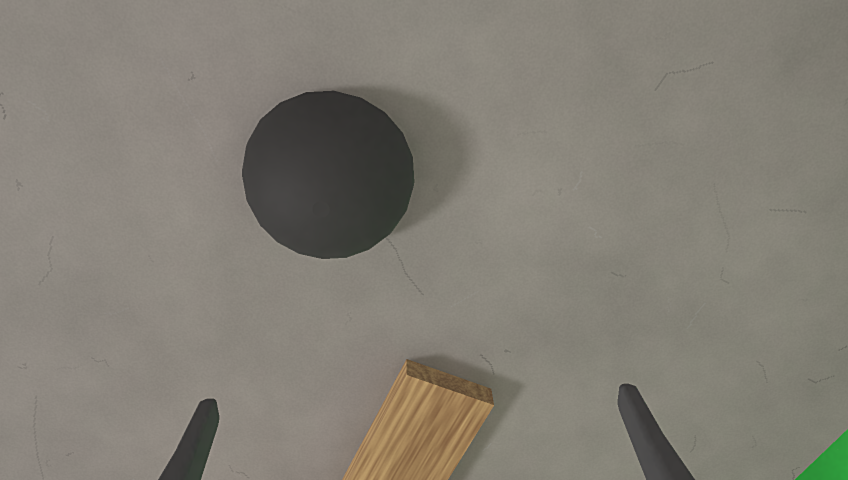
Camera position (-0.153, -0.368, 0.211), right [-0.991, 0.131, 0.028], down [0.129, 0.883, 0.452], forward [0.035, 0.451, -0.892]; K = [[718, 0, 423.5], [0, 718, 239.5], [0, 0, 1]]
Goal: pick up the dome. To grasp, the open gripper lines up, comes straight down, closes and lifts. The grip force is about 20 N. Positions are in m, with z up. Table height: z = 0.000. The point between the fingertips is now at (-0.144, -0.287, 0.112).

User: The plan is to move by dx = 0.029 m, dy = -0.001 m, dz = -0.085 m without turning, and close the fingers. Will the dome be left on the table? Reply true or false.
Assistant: true

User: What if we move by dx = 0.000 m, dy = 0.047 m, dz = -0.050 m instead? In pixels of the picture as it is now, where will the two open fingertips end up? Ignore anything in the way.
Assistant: (307, 421) and (569, 411)

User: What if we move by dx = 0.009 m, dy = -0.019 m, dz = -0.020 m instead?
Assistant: (172, 266) and (543, 254)

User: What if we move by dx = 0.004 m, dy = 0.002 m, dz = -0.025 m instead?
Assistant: (228, 339) and (566, 328)

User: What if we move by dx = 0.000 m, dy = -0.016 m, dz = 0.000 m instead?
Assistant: (193, 334) and (617, 320)

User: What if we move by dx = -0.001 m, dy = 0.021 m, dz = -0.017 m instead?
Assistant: (268, 433) and (603, 421)
